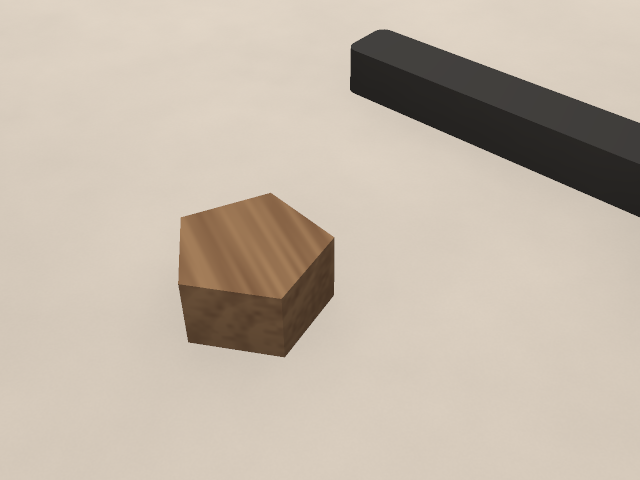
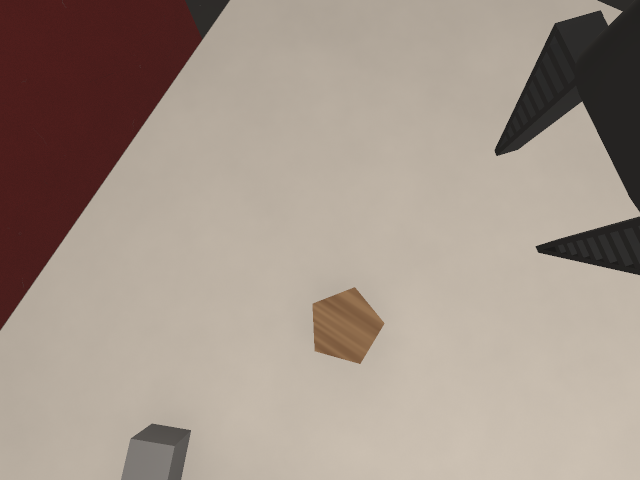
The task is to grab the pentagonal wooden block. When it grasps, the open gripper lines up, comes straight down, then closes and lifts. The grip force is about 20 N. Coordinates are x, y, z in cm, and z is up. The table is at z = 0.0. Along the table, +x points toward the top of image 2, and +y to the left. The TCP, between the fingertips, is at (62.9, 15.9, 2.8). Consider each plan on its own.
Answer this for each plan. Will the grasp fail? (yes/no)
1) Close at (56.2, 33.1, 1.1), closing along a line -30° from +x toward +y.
yes
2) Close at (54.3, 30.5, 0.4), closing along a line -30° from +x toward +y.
no
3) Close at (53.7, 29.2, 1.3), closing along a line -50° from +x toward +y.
no
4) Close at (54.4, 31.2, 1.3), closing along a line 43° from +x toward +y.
yes
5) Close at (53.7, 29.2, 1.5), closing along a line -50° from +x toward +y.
no
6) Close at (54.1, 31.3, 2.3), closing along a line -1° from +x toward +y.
no
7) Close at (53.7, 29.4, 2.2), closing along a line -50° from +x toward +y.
no
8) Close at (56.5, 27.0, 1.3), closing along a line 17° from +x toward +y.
yes
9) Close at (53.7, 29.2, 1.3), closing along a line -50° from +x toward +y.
no
